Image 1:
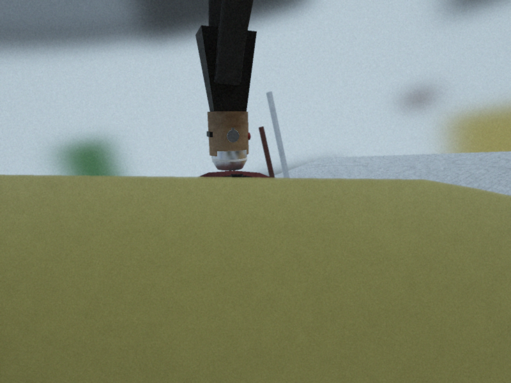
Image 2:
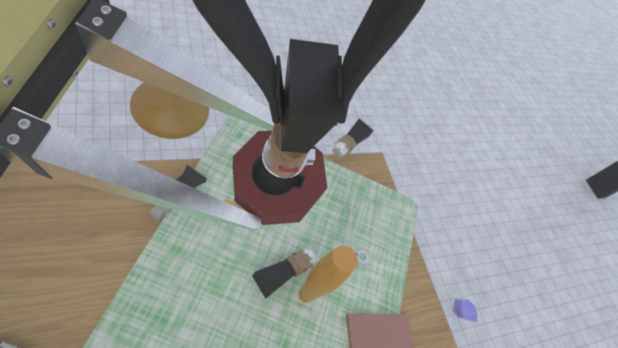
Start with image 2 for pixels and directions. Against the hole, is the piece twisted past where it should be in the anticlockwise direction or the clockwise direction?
anticlockwise
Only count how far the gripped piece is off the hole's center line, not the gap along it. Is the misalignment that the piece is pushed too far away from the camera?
Yes
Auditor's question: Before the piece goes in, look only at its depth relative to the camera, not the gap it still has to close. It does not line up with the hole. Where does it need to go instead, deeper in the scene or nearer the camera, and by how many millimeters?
Nearer the camera, 5 mm
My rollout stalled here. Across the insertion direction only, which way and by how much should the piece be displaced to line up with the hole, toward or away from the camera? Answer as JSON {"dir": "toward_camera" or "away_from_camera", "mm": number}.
{"dir": "toward_camera", "mm": 5}
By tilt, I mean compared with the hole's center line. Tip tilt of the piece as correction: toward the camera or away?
As correction, the tip should be tilted 2° away from the camera.
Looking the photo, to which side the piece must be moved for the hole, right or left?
Left
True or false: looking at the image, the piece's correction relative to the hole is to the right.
False
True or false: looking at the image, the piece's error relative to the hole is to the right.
True
